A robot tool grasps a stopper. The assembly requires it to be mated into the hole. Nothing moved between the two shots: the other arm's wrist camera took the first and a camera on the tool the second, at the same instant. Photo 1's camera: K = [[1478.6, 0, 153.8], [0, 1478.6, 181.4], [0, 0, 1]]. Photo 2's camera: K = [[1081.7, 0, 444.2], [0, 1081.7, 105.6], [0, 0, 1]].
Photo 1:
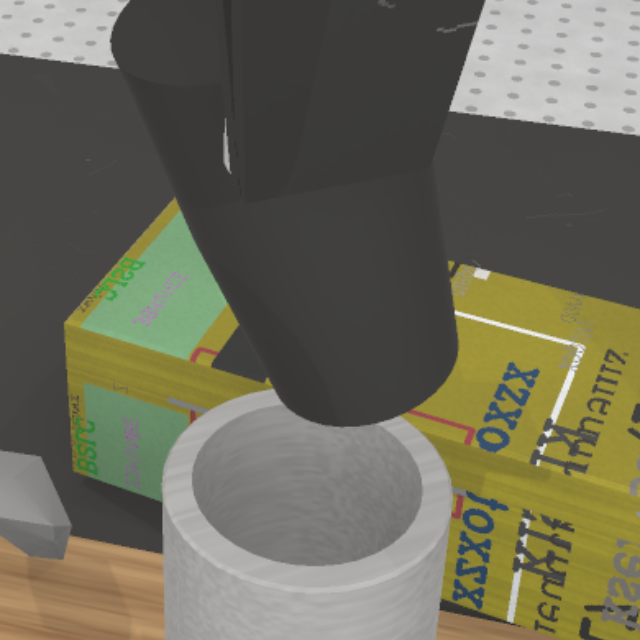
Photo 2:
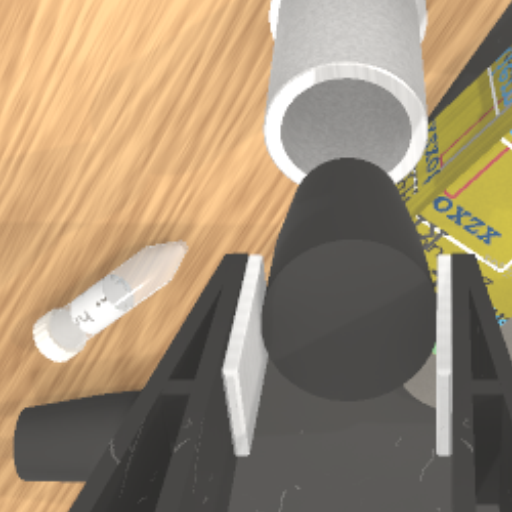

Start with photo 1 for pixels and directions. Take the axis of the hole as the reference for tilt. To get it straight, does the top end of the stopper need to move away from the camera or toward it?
Away
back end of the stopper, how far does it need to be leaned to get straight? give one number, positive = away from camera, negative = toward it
+5°
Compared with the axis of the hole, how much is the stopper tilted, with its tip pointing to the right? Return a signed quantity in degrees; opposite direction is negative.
16
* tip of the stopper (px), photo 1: [363, 356]
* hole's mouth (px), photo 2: [346, 133]
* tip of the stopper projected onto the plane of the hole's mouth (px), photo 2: [348, 157]
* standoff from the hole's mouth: 16 mm
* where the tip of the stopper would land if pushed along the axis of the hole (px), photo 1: [355, 468]
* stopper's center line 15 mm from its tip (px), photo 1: [329, 250]
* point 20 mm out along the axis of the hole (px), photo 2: [345, 197]
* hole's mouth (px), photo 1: [306, 479]
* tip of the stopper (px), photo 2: [347, 209]
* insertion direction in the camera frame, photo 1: [0.02, 0.84, 0.54]
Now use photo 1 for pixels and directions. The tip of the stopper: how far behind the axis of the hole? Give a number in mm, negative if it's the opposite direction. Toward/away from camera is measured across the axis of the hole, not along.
2
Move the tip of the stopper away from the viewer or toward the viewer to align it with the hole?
toward
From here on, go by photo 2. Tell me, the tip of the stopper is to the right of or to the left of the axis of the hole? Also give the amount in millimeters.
0 mm
